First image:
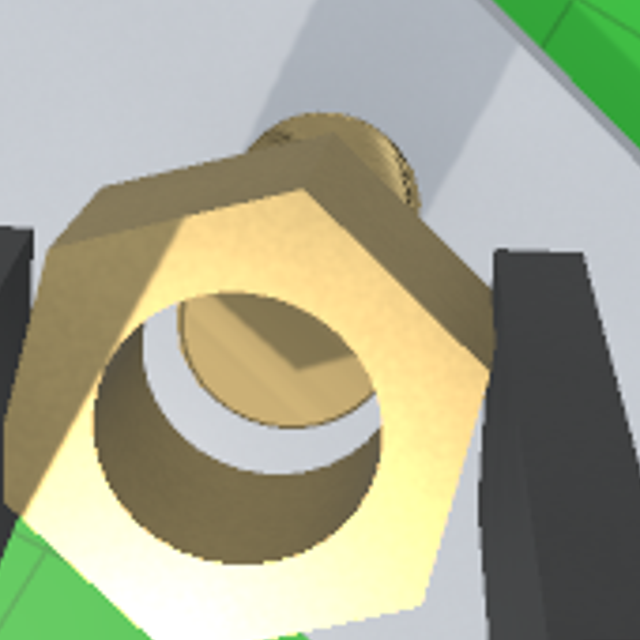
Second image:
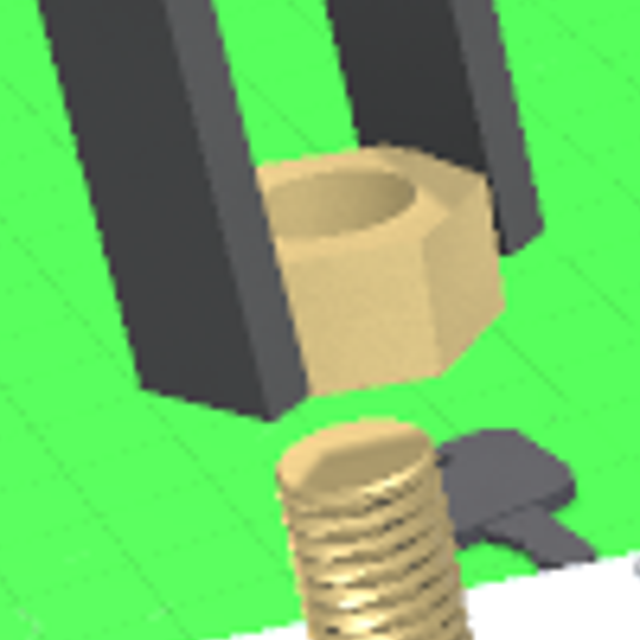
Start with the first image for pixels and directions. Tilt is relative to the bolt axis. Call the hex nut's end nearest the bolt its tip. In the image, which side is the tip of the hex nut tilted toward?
Right

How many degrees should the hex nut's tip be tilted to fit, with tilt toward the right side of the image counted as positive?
-3.0°

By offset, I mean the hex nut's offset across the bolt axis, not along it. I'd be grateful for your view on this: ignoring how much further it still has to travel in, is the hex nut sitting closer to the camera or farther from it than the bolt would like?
closer
